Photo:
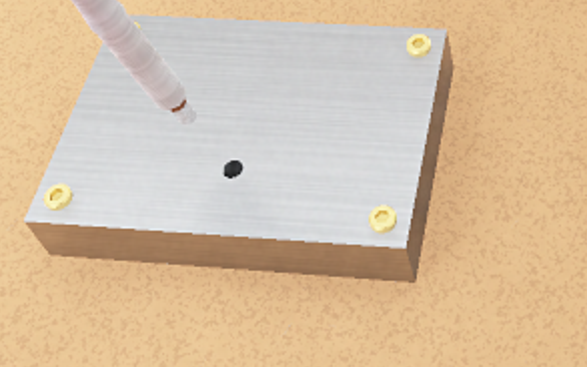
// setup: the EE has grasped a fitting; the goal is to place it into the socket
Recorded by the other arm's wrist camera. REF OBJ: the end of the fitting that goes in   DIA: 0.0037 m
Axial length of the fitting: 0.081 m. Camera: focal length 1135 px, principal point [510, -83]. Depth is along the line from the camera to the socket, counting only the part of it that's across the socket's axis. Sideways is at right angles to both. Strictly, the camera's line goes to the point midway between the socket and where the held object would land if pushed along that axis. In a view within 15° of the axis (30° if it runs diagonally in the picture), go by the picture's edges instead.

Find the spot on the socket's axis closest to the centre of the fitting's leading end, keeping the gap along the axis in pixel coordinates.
[212, 126]
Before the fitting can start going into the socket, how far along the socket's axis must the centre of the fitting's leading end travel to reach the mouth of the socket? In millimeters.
15.9 mm
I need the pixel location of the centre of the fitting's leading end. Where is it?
[188, 117]
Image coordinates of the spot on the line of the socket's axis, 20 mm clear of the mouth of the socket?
[207, 115]
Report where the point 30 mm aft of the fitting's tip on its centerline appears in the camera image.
[118, 31]
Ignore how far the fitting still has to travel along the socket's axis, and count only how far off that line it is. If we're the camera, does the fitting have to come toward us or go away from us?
toward us
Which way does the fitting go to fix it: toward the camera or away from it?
Toward the camera, 4.9 mm.
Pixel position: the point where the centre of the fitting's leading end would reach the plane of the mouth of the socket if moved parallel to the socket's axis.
[209, 159]
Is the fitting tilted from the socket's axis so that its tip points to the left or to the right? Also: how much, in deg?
Right, 8 degrees
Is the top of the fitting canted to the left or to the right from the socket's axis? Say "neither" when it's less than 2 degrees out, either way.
Left
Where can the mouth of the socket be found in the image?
[232, 169]
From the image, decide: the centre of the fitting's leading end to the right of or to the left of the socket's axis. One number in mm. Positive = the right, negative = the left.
-3.4
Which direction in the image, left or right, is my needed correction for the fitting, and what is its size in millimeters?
Right, 3.4 mm
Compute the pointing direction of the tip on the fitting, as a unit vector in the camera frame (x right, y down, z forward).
[0.21, 0.64, 0.74]
